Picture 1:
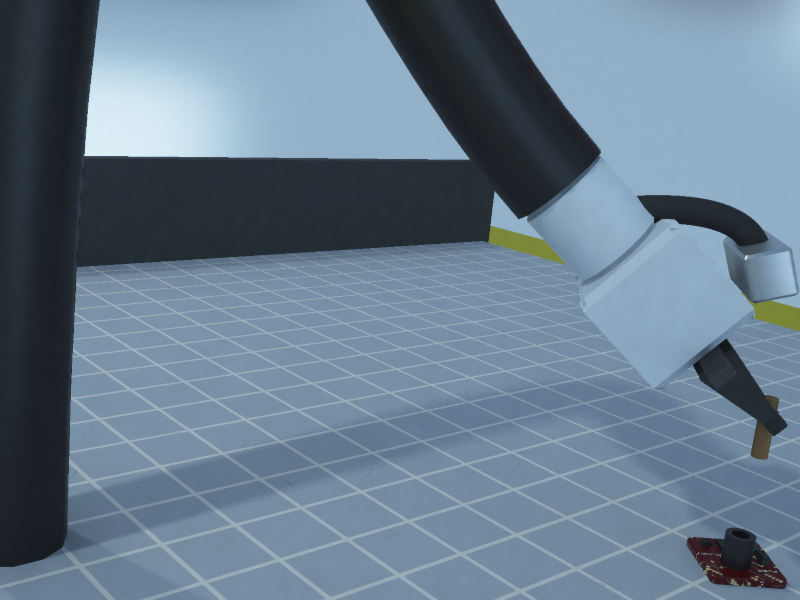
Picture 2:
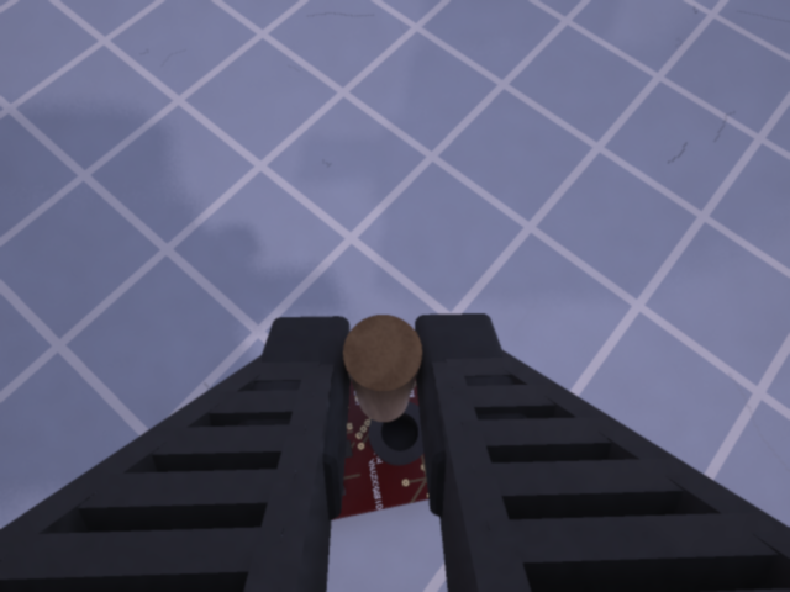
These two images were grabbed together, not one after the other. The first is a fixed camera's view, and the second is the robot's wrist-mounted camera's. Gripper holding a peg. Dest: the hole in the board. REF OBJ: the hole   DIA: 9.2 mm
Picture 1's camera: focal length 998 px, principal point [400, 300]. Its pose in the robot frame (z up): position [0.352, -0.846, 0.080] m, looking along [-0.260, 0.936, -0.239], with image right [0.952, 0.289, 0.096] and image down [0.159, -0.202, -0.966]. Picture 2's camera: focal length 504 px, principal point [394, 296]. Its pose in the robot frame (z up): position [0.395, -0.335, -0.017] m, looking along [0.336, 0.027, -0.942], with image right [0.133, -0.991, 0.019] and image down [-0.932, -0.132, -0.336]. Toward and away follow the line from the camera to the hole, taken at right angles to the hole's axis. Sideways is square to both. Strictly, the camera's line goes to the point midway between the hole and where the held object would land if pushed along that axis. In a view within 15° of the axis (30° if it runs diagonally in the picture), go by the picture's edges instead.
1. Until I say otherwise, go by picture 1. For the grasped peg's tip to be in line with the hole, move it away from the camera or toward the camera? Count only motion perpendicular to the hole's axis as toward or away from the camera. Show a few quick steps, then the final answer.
Tip at [759, 456], hole at [740, 534]
Gap along the axis ≈ 42.3 mm
Pushed straight in, it lands at [744, 531]
Its miss has a component of 3.4 px away from the camera
Scale that way ≈ 0.78 px/mm
Offset = 3.4 / 0.78 = 4.4 mm
Answer: toward
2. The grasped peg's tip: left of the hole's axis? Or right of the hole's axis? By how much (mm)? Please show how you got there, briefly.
Tip at [759, 456], hole at [740, 534]
Gap along the axis ≈ 42.3 mm
Pushed straight in, it lands at [744, 531]
Its miss has a component of 2.7 px right
Scale that way ≈ 2.07 px/mm
Offset = 2.7 / 2.07 = 1.3 mm
Answer: right, 1.3 mm
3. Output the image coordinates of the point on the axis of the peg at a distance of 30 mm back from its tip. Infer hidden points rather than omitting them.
[769, 401]
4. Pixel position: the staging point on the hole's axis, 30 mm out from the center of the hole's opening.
[751, 481]
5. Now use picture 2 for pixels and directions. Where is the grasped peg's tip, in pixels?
[383, 396]
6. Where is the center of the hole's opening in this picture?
[399, 431]
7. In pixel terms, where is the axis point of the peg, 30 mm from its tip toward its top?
[382, 355]
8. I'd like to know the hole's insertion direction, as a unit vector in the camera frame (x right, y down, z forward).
[-0.02, 0.34, 0.94]
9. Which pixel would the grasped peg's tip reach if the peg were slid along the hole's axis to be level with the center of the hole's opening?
[384, 421]
